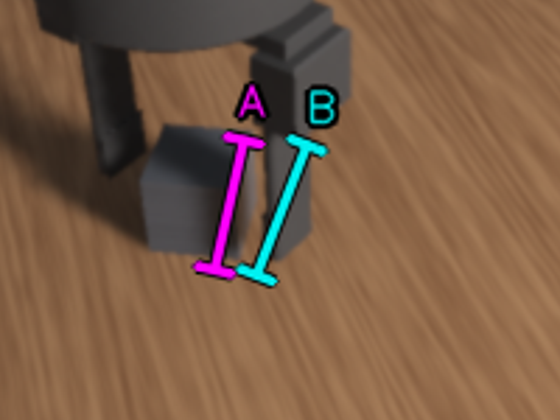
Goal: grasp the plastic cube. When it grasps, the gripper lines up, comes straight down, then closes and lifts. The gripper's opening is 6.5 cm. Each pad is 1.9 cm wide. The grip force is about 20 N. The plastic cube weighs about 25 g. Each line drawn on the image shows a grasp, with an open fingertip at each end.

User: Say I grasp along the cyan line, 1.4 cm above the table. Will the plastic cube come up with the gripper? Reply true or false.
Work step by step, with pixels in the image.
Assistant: Open fingertips: (256, 275) and (306, 145)
Way in: clear.
Between the pads: nothing. They close 0.2 cm to the side of it.
Answer: false
